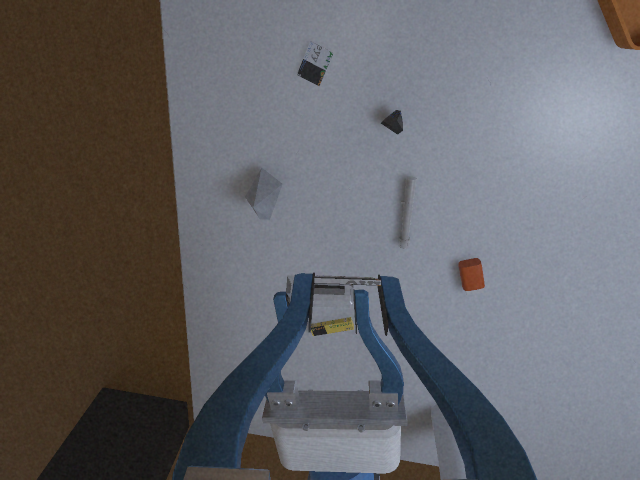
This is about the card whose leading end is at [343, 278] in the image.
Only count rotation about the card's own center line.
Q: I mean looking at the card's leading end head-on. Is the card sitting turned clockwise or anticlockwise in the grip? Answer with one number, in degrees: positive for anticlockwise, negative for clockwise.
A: 0
